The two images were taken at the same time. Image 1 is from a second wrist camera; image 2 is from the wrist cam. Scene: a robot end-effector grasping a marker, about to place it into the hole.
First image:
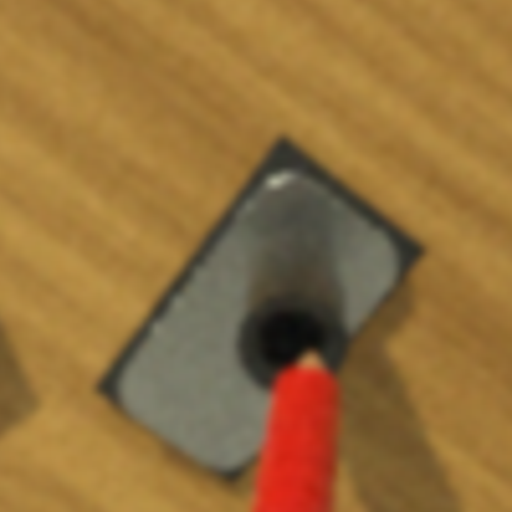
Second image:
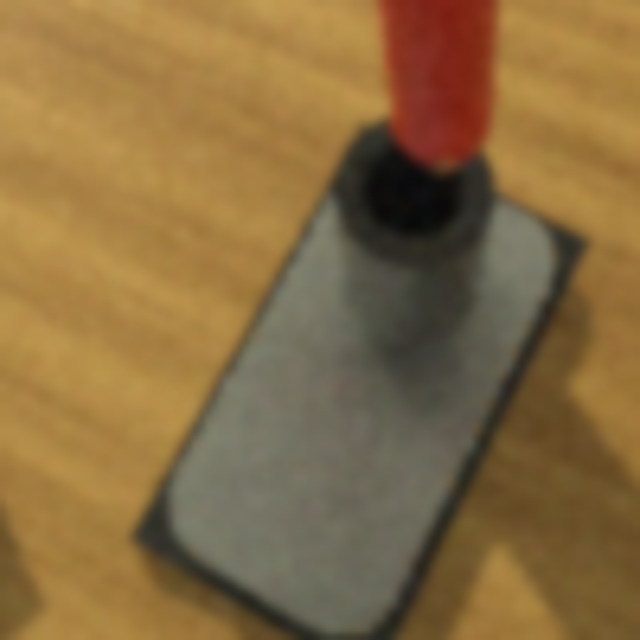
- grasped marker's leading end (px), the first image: (312,355)
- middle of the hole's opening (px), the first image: (292,346)
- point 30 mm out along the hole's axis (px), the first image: (289,411)
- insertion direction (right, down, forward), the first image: [0.04, -0.46, 0.89]
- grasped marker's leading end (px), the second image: (444,169)
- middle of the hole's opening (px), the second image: (414,188)
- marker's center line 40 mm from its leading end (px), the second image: (439,46)
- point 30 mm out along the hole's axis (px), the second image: (419,104)
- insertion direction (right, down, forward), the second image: [0.07, 0.46, 0.88]
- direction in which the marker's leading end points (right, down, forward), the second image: [0.11, 0.46, 0.88]
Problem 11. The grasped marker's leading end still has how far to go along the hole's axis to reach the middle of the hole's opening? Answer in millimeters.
Hard to tell from this far: probably 0 to 20 mm. A closer look would help.
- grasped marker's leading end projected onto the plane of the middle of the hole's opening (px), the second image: (443,182)
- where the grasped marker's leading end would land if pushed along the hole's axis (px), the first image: (312,345)
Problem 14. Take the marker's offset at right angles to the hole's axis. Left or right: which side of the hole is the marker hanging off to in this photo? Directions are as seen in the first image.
right
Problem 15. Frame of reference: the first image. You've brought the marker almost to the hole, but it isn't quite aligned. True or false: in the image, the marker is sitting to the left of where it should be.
False
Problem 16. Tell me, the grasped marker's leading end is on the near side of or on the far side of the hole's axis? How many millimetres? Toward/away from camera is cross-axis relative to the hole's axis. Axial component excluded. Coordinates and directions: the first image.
near side, 0.3 mm
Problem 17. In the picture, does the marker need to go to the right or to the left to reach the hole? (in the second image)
It needs to go to the left.
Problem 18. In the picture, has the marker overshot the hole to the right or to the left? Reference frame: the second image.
It has overshot to the right.
